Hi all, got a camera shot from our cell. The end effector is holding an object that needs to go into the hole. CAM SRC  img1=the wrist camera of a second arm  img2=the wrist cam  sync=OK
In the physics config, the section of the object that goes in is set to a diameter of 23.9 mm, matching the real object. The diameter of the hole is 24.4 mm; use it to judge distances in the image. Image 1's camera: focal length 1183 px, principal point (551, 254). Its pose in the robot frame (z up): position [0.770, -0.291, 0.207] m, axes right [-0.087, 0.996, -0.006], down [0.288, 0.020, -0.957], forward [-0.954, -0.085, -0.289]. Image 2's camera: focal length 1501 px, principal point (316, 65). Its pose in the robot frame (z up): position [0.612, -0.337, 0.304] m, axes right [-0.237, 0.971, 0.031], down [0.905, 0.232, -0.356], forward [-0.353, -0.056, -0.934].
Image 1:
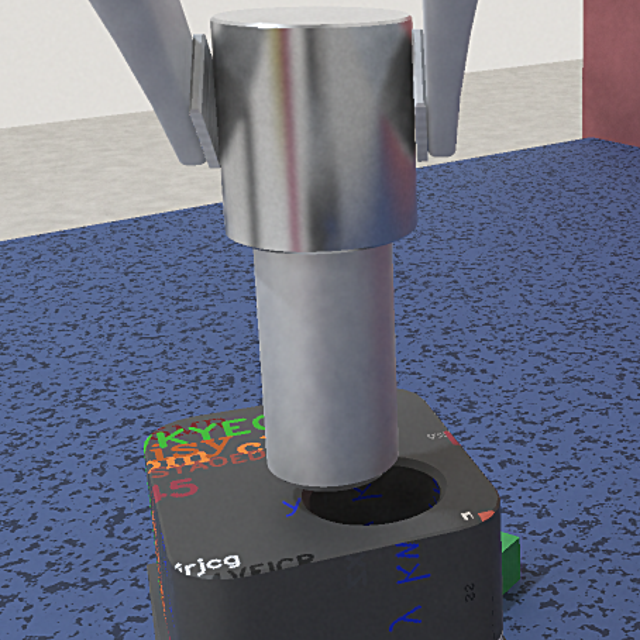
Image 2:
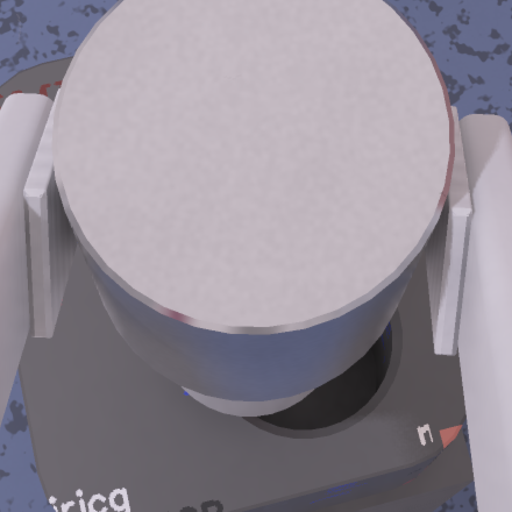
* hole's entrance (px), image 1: (375, 488)
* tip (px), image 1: (334, 465)
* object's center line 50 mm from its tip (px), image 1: (321, 203)
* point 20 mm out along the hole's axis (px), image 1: (369, 390)
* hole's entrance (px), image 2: (303, 337)
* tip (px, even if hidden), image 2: (249, 326)
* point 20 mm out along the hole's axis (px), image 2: (307, 306)
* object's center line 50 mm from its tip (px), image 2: (252, 231)
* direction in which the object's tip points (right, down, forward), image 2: [-0.05, 0.36, 0.93]
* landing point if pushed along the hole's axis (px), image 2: (249, 334)
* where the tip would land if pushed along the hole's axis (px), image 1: (335, 491)
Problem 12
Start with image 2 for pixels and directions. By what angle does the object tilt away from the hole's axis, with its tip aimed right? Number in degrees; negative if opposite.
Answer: -0.9
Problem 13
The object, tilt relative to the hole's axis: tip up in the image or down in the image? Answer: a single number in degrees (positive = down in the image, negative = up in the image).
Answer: 0.0
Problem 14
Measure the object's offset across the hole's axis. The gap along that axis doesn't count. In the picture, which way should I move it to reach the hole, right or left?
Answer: right
